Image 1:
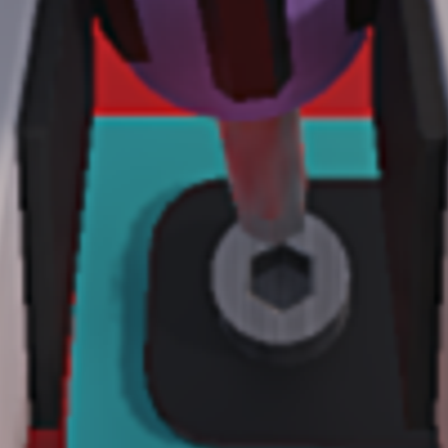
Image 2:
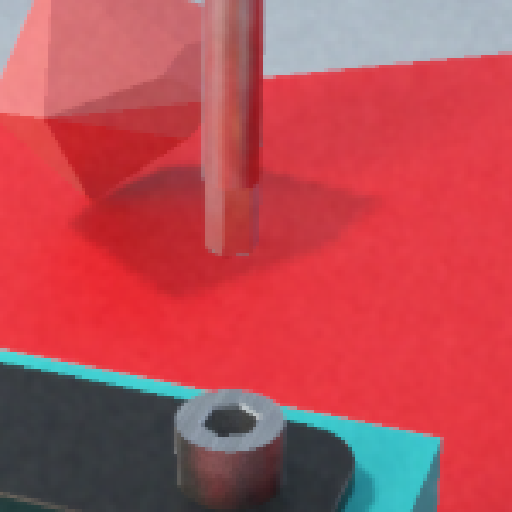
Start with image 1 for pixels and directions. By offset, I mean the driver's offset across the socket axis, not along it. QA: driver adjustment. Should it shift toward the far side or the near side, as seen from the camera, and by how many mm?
Far side, 1 mm

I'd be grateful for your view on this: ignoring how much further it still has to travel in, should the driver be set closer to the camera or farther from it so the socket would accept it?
farther
